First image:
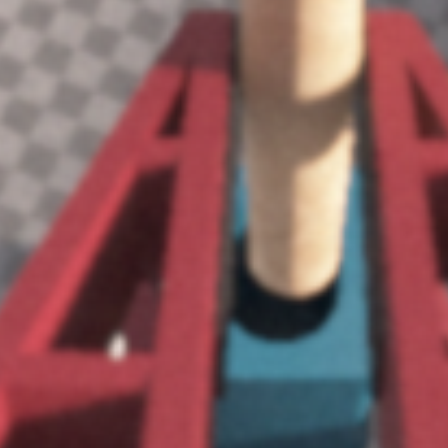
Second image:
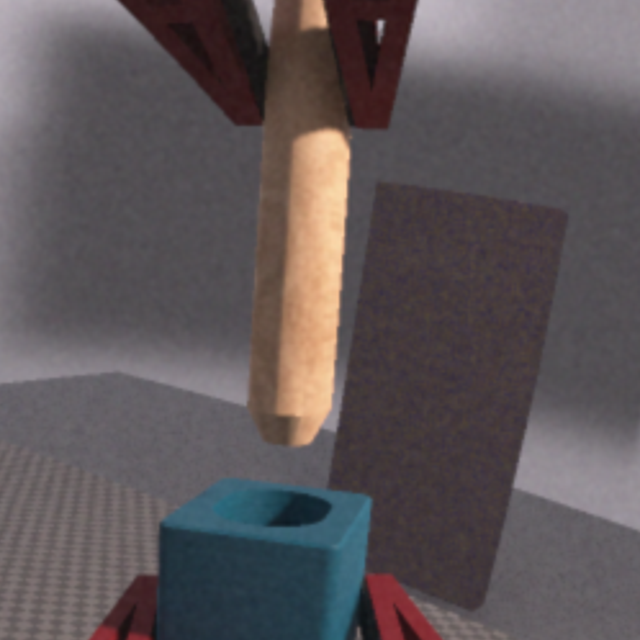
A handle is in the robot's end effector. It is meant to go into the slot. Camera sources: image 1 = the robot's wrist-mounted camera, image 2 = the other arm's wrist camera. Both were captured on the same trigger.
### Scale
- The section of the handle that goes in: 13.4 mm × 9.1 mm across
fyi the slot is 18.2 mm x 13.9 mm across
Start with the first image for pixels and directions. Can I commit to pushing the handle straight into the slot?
Yes. It's lined up and straight, so slide it straight in.
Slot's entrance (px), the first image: [279, 267]
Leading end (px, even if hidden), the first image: [293, 247]
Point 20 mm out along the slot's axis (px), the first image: [280, 198]
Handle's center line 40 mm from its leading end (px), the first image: [298, 72]
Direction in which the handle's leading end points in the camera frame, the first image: [0.01, 0.49, 0.87]
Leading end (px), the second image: [287, 439]
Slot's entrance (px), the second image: [273, 506]
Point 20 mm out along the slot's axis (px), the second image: [284, 347]
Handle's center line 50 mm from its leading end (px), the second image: [314, 31]
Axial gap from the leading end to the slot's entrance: 8.9 mm
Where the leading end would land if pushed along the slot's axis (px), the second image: [282, 510]
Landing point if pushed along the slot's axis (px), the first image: [292, 276]
